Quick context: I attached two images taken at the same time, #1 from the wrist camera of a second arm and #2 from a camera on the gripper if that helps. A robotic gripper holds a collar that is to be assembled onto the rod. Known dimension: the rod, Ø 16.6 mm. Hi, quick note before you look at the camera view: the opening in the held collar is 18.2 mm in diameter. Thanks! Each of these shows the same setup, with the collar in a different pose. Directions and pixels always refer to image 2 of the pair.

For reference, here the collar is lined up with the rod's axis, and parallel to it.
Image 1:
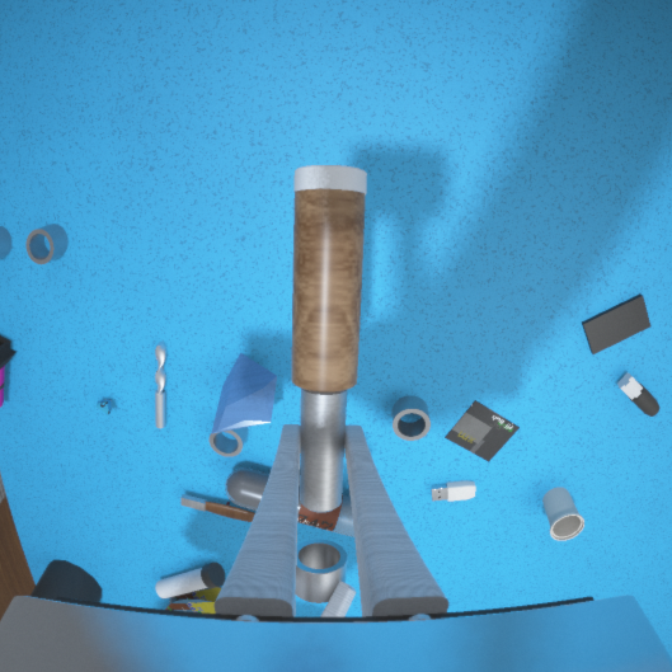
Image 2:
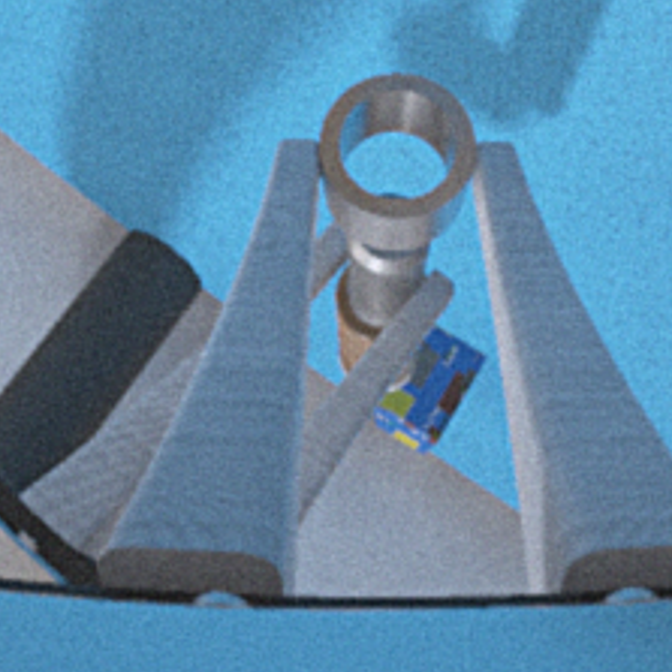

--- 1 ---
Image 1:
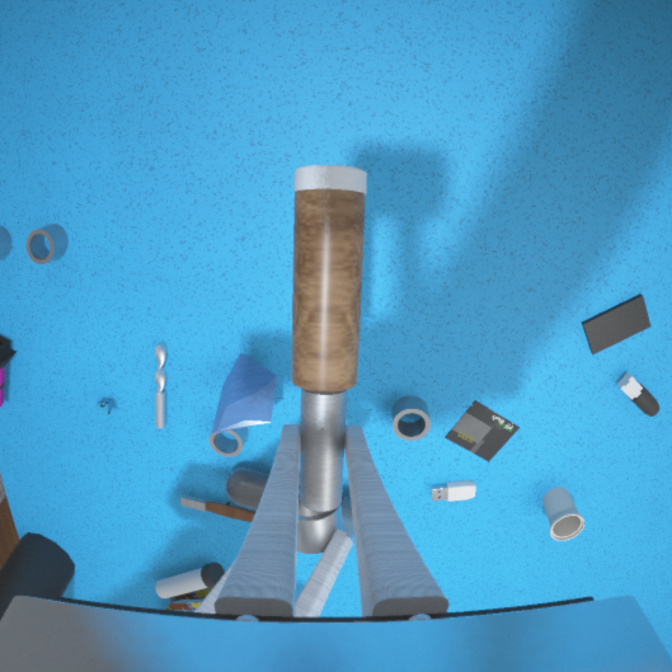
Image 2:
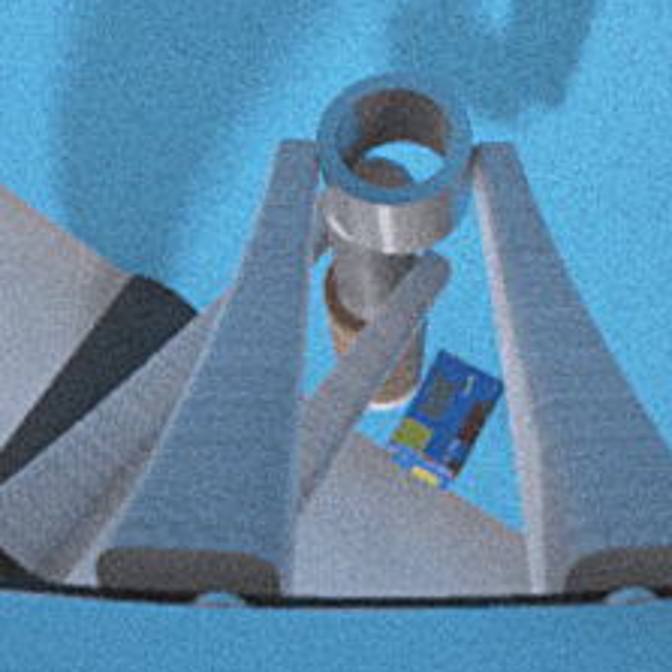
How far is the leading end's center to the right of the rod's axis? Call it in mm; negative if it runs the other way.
4.9

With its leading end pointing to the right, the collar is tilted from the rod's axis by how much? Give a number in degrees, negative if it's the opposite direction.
3.2

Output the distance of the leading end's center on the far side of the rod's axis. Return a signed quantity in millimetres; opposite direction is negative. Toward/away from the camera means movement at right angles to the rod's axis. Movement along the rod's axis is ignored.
0.2

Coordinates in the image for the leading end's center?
(400, 189)

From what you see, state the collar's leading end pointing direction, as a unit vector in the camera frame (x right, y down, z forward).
[0.05, 0.53, 0.85]

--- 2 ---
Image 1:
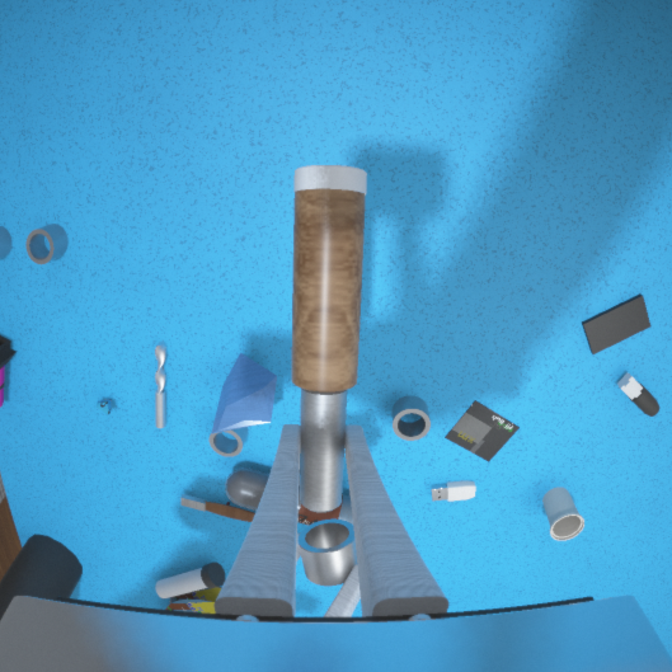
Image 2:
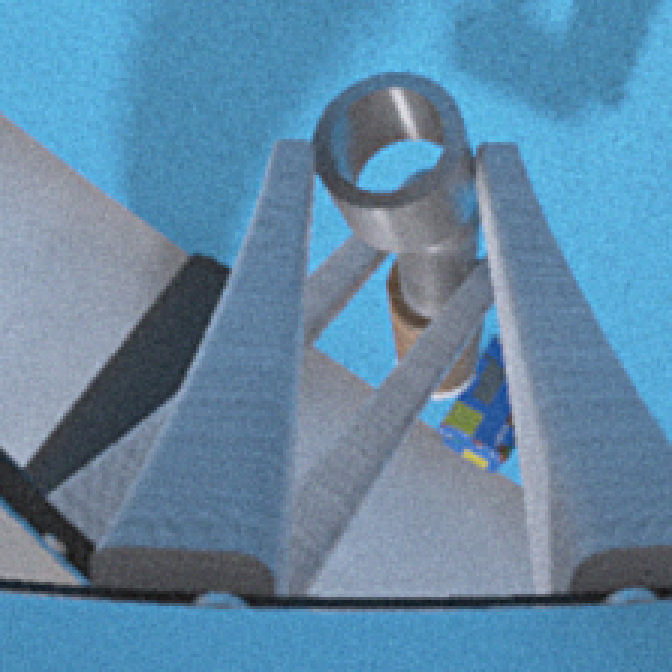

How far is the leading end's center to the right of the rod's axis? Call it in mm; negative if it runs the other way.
-4.8

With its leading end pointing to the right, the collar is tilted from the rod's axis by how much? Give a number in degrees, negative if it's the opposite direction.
9.6

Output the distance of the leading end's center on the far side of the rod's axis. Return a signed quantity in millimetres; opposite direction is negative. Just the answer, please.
-1.5

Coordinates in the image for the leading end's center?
(408, 187)

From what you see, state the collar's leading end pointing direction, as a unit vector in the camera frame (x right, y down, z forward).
[0.20, 0.49, 0.85]
